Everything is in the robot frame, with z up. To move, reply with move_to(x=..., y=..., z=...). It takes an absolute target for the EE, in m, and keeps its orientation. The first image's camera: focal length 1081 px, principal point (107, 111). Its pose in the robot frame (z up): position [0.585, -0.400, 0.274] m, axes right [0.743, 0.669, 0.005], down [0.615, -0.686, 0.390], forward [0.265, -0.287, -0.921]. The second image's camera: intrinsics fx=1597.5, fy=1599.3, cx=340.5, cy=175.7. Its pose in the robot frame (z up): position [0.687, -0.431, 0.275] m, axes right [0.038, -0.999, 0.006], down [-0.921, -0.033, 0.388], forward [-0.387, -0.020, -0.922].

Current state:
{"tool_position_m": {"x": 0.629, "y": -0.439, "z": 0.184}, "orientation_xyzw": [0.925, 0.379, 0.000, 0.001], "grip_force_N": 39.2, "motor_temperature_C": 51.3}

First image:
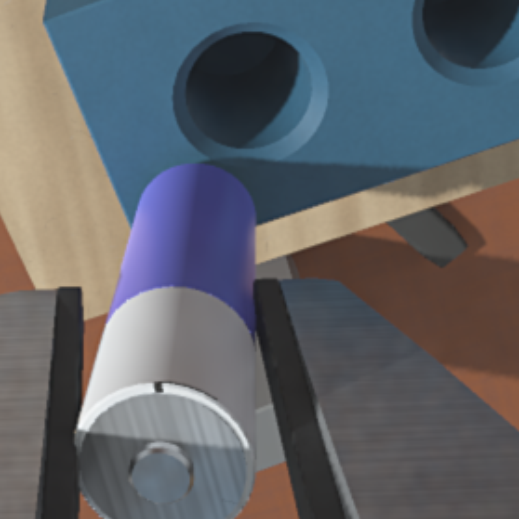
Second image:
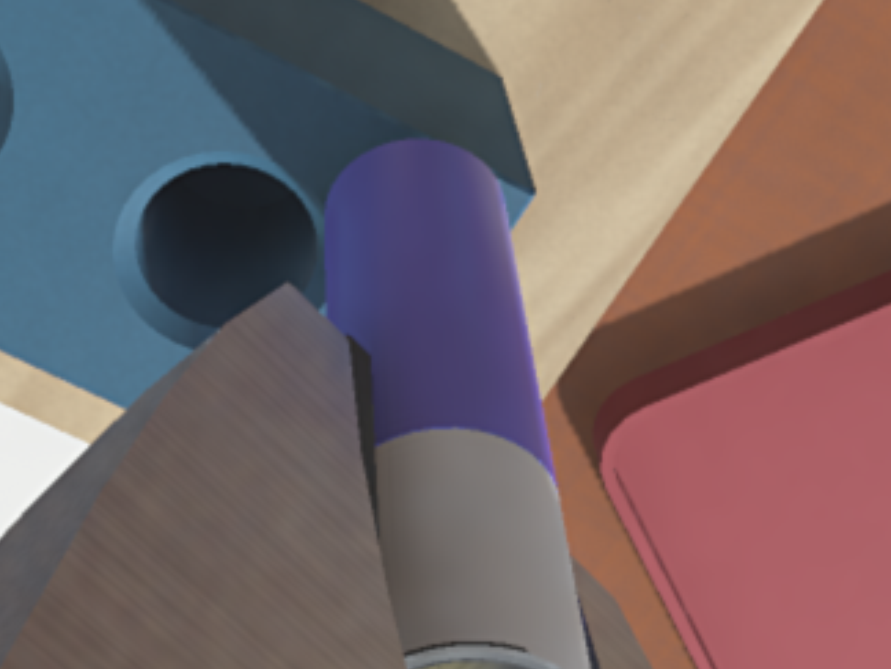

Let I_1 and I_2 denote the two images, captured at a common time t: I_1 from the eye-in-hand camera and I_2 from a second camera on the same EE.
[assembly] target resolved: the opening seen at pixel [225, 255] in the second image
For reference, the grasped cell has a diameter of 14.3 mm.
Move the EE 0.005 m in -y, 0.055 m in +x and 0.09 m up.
move_to(x=0.684, y=-0.444, z=0.274)
